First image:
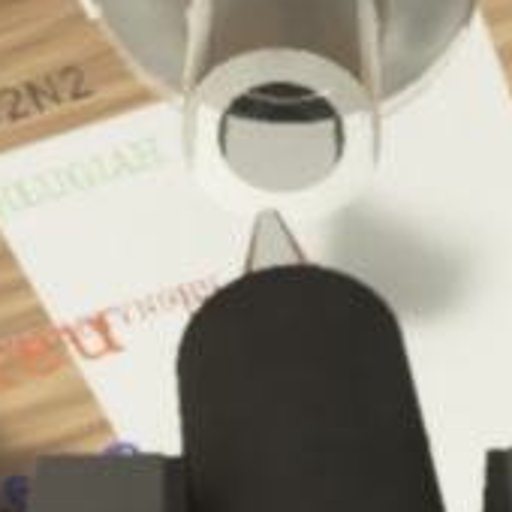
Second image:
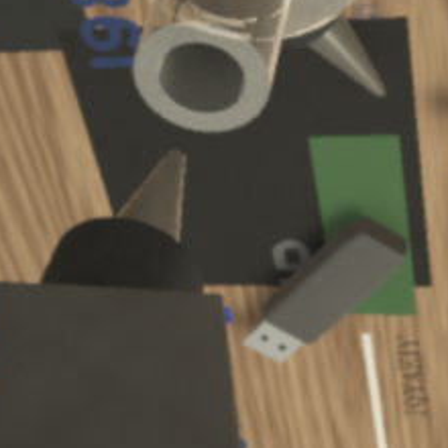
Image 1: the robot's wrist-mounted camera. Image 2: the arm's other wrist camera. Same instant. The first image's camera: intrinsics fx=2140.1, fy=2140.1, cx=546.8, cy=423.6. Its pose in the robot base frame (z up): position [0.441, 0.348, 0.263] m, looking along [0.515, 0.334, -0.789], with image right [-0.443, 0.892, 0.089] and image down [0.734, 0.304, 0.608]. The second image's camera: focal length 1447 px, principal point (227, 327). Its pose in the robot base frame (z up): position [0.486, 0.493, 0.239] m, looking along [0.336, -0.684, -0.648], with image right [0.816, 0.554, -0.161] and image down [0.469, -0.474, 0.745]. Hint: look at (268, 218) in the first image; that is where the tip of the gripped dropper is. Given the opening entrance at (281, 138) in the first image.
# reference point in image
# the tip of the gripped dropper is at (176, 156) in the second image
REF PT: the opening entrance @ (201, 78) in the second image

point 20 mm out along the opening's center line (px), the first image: (279, 264)
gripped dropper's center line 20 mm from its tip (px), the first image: (288, 345)
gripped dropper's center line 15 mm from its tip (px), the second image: (145, 234)
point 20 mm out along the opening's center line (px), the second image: (171, 187)
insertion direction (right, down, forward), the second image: [0.16, -0.74, 0.65]
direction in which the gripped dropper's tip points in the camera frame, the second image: [0.21, -0.67, 0.72]
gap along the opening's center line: 13.7 mm
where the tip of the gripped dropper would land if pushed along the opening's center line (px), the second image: (196, 83)
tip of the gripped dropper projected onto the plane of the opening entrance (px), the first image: (270, 134)
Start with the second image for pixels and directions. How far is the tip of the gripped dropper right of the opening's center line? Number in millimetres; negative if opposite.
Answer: -0.4
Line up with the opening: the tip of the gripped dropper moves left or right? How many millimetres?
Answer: right, 0.4 mm
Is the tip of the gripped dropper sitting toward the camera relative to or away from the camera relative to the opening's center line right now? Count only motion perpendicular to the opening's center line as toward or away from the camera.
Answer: away
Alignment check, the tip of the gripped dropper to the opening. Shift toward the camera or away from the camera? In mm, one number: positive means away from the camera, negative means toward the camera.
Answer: -1.0
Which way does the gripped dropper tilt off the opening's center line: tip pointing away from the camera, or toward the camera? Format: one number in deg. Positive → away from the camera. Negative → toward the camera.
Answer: 5.1
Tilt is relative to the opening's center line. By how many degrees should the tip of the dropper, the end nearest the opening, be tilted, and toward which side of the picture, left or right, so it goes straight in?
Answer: 3.9° to the left
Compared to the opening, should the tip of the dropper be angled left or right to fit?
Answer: Left.
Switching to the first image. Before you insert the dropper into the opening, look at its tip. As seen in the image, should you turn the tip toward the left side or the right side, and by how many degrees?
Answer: The right side, 5.1 degrees
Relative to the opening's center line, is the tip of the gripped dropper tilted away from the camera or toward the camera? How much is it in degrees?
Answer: away, 4.0°
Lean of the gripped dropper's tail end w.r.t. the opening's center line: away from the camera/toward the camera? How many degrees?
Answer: toward, 4.0°
